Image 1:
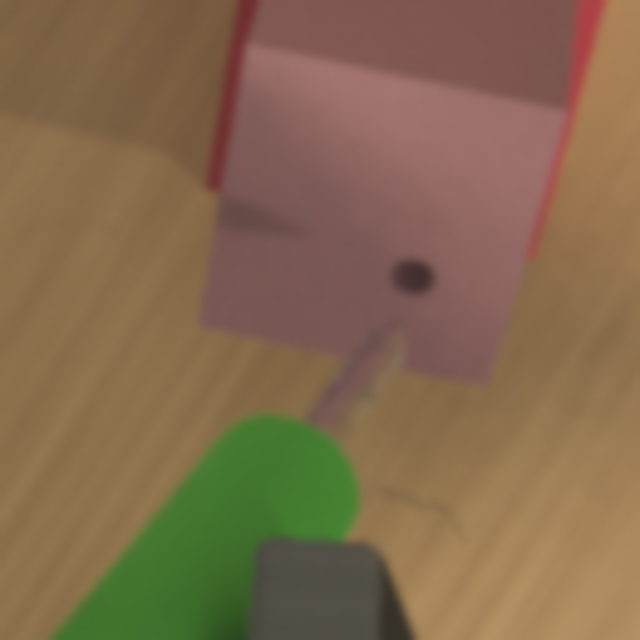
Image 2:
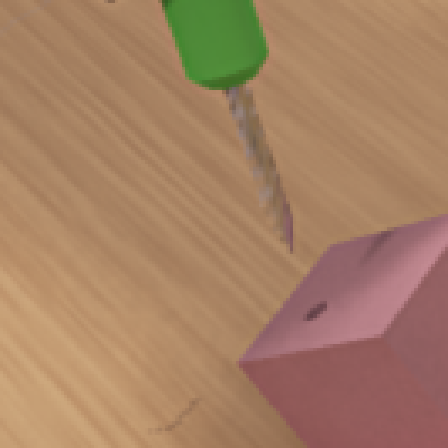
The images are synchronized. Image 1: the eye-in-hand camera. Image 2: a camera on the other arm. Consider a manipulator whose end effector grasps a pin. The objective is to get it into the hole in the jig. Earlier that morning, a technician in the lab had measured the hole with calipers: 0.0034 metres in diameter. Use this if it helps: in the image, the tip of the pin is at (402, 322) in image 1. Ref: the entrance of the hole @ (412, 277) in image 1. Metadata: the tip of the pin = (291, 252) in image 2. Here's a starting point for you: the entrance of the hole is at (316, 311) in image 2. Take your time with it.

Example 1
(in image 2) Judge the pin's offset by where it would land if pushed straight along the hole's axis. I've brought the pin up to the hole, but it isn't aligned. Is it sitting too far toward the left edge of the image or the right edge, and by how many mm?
The right edge, 2.2 mm

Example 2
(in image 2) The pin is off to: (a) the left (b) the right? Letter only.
b

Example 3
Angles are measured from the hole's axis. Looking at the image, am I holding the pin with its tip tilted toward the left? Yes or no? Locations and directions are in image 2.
Yes

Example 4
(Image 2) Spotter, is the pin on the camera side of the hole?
Yes
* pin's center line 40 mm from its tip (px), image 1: (178, 623)
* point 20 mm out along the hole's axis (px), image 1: (376, 471)
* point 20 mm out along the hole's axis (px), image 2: (214, 186)
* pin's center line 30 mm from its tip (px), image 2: (211, 14)
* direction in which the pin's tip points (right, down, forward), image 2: [0.28, 0.90, 0.34]
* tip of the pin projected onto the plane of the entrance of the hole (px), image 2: (334, 306)
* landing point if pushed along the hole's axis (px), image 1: (417, 243)
